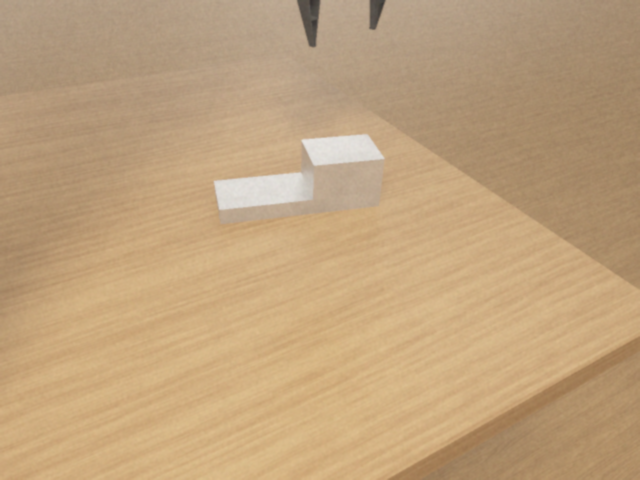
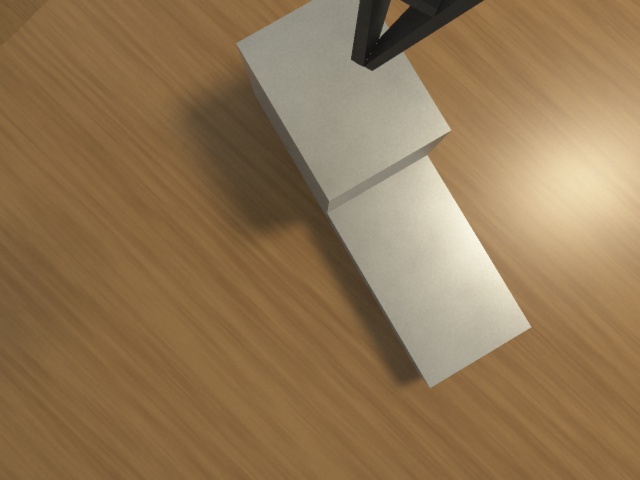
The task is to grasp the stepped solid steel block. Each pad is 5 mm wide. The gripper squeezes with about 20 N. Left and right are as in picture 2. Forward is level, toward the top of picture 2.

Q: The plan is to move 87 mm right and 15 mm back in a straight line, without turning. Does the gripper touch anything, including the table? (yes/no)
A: no
